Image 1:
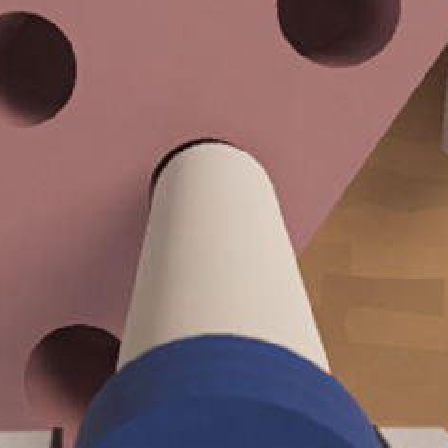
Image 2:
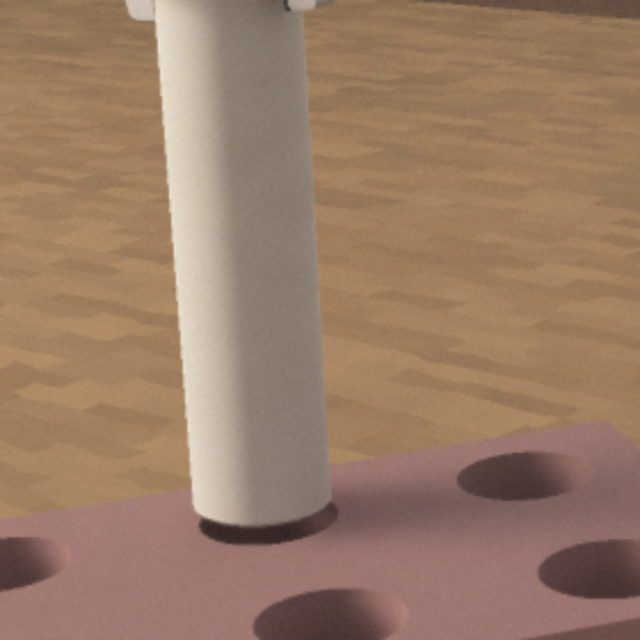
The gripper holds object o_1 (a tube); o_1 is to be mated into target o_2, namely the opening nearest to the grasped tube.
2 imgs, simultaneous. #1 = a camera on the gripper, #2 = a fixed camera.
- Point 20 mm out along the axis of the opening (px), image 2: [258, 421]
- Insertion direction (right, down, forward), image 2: [0.07, 0.94, 0.34]
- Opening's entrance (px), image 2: [268, 518]
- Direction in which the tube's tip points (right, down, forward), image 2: [0.04, 0.95, 0.32]
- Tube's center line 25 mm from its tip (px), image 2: [254, 381]
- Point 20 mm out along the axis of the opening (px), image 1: [209, 222]

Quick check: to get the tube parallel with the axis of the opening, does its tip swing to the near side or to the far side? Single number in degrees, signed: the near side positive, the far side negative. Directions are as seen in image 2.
-1
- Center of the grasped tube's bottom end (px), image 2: [263, 504]
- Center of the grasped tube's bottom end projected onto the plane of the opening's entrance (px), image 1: [213, 198]
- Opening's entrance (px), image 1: [207, 198]
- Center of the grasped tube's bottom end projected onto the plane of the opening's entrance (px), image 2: [264, 517]

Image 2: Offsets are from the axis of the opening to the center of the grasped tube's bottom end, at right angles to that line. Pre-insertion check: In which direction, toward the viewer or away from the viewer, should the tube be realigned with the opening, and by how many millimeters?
Toward the viewer, 1.0 mm

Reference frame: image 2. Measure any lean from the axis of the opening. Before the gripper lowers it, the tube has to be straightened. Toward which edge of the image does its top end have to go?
Left

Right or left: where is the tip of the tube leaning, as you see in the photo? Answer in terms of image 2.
left
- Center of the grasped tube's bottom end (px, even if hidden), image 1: [213, 201]

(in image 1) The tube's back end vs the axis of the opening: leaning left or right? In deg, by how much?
1° left
